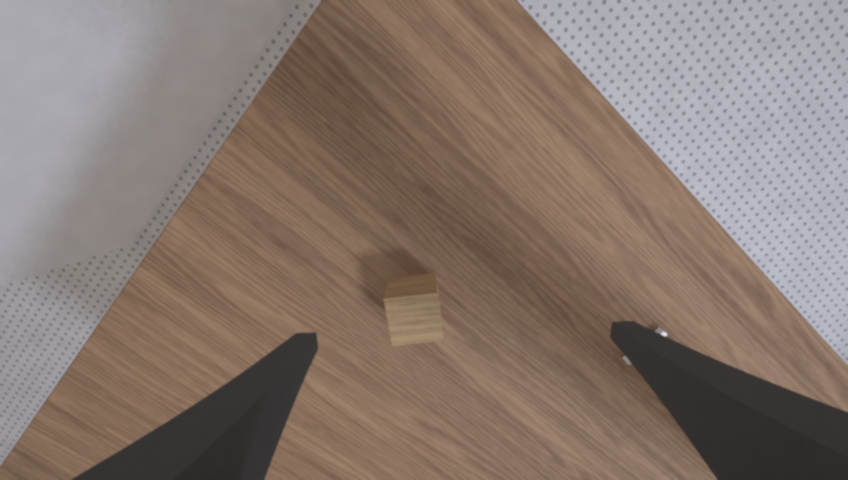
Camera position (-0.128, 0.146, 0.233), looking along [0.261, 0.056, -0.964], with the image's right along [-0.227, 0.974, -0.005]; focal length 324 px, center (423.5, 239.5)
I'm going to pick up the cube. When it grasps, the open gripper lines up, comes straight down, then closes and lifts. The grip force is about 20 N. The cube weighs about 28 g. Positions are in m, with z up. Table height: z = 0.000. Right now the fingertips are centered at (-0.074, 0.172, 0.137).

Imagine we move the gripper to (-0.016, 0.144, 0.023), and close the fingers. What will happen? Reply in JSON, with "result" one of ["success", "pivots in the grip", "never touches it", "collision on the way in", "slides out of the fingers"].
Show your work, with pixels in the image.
Open fingertips: (319, 311) and (455, 306)
Their height above the table: 0.023 m
Way in: clear.
The fingers overlap it by 0.013 m from their tips.
Width at the pads: 0.035 m
Once gripped, the pads press on it head-on.
Weight: about 28 g
Center of mass: (415, 307), 0.002 m horizontally from the middle of where it's gripped
The pads can hold that.
Answer: {"result": "success"}

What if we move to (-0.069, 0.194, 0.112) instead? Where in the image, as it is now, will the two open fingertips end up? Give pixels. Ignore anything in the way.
(389, 325) and (625, 317)

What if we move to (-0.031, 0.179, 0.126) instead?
(330, 416) and (573, 409)

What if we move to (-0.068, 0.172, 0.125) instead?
(325, 334) and (587, 325)

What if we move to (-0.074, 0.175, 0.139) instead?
(326, 344) and (623, 333)

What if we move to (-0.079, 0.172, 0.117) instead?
(335, 298) and (588, 289)

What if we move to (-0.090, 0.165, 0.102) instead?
(333, 256) and (564, 247)

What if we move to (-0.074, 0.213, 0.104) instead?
(434, 316) and (659, 308)

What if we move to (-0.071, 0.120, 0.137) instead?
(161, 314) and (459, 303)
